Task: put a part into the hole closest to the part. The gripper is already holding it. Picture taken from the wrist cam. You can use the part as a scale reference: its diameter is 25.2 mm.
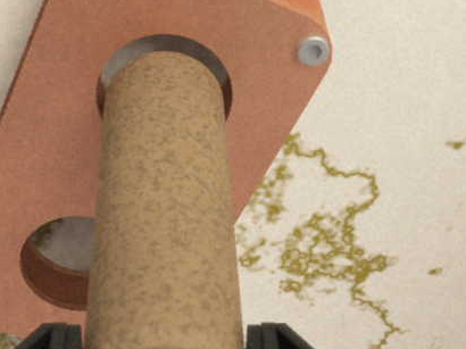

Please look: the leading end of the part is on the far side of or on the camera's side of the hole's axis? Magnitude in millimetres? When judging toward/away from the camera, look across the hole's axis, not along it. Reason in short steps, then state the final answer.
Tip at (164, 101), hole at (164, 97)
Gap along the axis ≈ 0.2 mm
Pushed straight in, it lands at (164, 101)
Its miss has a component of 3.1 px away from the camera
Scale that way ≈ 4.19 px/mm
Offset = 3.1 / 4.19 = 0.7 mm
Answer: Far side, 0.7 mm

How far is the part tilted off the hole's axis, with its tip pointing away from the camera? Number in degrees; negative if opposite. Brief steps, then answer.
Tip at (164, 101)
50 mm back along its center line: (164, 242)
If it were straight, that would be at (164, 242)
The difference has a component of 0.2 px away from the camera
At about 4.53 px/mm, that's 0.2 / 4.53 = 0.0 mm
Its tail end leans asin(0.0 / 50) = 0° that way
Answer: 0

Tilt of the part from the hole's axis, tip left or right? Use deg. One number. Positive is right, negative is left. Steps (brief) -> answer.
Tip at (164, 101)
50 mm back along its center line: (164, 242)
If it were straight, that would be at (164, 242)
The difference has a component of 0.0 px left
At about 5.64 px/mm, that's 0.0 / 5.64 = 0.0 mm
Its tail end leans asin(0.0 / 50) = 0° that way
Answer: 0
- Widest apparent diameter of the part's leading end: 99 px
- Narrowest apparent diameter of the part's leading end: 88 px
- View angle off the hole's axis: 29 deg
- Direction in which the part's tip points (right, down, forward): [0.00, -0.66, 0.75]
